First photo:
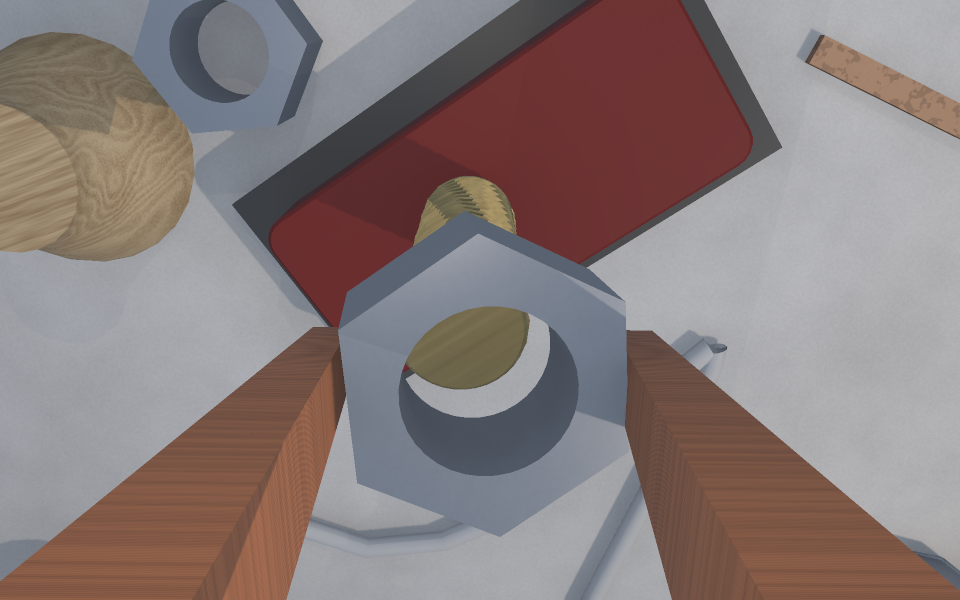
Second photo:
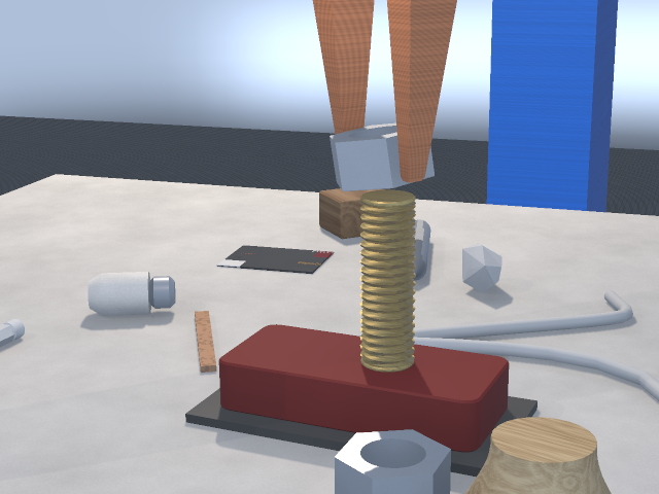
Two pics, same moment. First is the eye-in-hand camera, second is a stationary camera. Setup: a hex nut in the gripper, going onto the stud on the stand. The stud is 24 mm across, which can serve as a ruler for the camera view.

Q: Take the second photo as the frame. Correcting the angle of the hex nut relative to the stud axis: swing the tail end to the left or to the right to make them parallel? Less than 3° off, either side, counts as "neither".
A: right
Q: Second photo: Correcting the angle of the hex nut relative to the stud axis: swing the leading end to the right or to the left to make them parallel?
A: left
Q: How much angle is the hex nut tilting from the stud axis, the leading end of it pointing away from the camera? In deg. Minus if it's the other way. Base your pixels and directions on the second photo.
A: -2
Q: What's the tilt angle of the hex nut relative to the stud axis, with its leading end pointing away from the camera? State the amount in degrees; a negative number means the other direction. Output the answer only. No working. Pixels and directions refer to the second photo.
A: -2
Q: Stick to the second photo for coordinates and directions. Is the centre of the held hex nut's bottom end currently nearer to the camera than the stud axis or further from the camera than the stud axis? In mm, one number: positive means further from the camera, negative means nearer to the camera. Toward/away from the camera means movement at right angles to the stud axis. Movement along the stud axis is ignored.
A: 2
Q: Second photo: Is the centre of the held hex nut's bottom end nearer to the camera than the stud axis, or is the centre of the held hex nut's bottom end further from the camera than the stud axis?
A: further
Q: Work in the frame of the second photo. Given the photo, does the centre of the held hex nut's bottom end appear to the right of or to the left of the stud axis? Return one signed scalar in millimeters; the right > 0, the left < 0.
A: -1
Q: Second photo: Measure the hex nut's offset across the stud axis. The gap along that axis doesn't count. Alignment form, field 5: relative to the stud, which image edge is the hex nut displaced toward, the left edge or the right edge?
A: Left edge
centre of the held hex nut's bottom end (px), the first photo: [474, 346]
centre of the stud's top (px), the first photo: [459, 330]
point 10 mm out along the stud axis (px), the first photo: [457, 355]
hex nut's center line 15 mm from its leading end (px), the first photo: [485, 379]
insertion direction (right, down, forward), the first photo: [0.01, -0.35, 0.94]
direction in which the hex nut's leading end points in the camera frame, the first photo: [-0.11, -0.26, 0.96]
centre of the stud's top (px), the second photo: [388, 195]
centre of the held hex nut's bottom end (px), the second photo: [384, 179]
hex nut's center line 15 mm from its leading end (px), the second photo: [379, 144]
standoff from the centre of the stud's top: 6 mm
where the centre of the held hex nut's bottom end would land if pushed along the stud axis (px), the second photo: [384, 194]
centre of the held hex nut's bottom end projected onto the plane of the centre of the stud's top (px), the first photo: [475, 331]
